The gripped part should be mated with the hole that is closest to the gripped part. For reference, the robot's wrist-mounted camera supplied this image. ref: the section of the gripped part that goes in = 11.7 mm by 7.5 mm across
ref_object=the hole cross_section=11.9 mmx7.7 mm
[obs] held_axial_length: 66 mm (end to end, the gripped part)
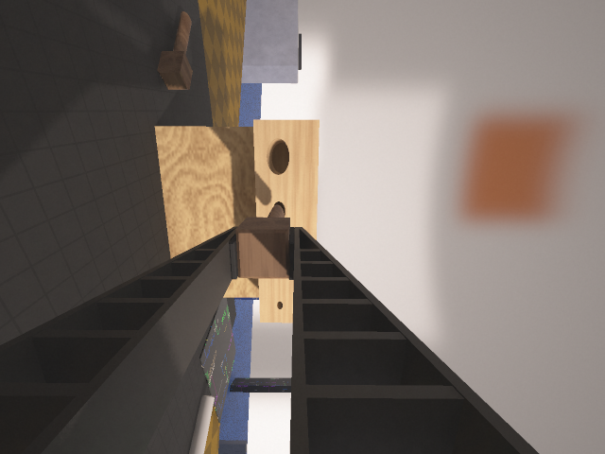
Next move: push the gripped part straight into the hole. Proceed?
Yes. It's lined up and straight, so guide it straight in.
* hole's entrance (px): (278, 211)
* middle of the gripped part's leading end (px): (277, 215)
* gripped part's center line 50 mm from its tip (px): (267, 240)
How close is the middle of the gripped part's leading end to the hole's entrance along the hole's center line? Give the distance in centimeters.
Unclear when looking along the axis: about 0.5 to 2.2 cm. A look from the side would settle it.
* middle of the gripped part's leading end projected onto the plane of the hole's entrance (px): (278, 211)
